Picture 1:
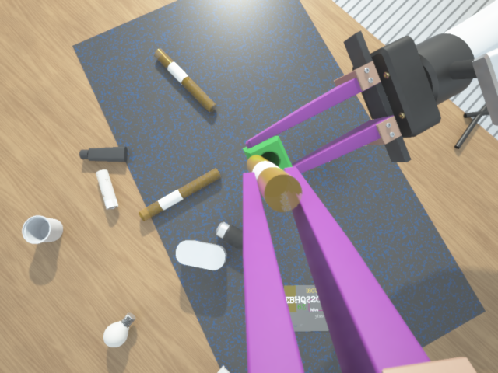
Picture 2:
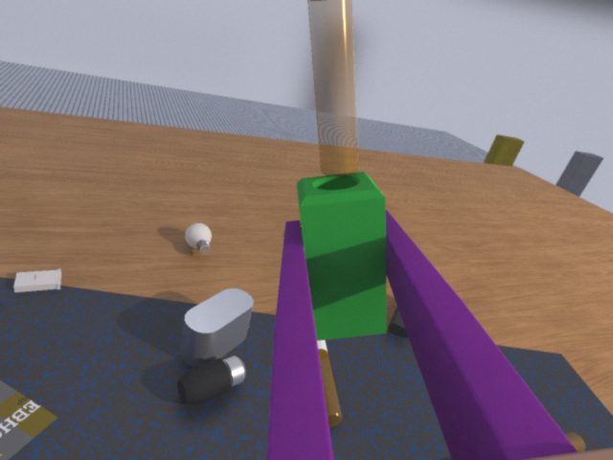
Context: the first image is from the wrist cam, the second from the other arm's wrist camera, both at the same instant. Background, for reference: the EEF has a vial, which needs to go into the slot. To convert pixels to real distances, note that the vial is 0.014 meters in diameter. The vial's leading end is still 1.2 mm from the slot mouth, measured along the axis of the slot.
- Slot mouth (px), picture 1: (269, 162)
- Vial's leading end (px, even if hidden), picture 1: (256, 164)
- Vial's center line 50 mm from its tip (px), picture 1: (263, 173)
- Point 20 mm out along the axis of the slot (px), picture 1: (273, 164)
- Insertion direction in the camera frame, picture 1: [-0.06, -0.17, 0.98]
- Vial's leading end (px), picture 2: (339, 171)
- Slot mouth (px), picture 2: (336, 182)
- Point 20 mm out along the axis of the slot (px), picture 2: (332, 124)
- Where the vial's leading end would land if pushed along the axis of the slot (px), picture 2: (339, 174)
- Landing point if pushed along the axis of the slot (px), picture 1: (255, 164)
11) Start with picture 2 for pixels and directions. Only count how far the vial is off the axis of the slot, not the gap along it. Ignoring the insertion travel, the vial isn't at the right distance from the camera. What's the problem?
It's too far from the camera.
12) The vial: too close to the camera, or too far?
Too far
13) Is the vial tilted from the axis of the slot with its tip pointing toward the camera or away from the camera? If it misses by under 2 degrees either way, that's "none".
none
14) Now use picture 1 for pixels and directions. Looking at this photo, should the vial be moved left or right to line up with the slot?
It should be moved right.
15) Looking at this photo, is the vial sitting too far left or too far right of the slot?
It's sitting too far left.
